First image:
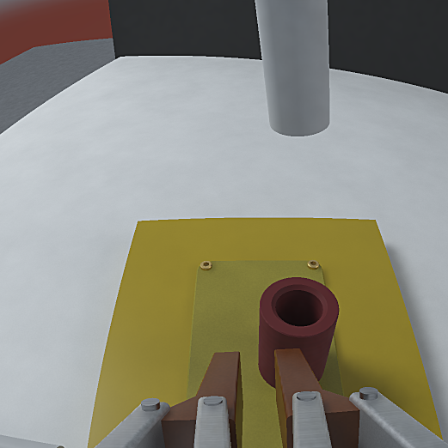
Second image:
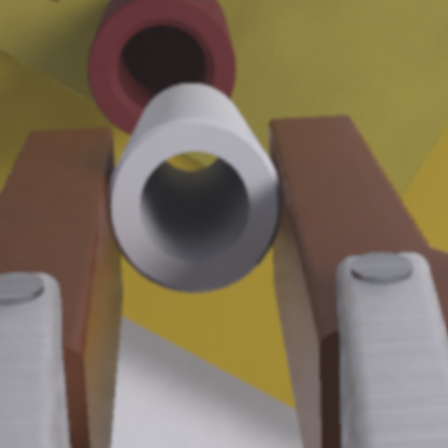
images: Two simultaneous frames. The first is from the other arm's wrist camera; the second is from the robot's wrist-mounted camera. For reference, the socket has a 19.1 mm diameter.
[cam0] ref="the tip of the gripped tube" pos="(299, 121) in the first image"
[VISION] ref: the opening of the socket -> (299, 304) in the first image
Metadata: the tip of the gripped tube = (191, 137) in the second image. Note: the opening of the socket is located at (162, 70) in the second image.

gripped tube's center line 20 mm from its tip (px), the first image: (295, 56)
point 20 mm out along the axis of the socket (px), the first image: (304, 268)
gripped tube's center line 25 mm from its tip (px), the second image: (191, 151)
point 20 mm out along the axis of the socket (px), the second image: (161, 89)
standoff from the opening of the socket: 76 mm
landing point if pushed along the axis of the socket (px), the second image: (186, 51)
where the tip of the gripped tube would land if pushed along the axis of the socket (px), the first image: (283, 300)

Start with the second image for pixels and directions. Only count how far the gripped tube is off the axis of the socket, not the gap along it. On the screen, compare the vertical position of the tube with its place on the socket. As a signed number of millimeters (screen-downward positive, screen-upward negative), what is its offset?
-4 mm

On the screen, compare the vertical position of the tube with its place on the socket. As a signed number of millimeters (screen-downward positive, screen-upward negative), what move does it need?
+4 mm

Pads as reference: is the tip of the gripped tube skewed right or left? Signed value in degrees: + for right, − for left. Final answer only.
0

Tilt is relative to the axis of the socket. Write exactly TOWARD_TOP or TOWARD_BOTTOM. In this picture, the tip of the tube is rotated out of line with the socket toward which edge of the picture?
TOWARD_BOTTOM

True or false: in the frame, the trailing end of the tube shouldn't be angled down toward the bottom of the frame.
False

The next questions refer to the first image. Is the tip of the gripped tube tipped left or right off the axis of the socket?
right

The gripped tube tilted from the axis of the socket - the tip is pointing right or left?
right
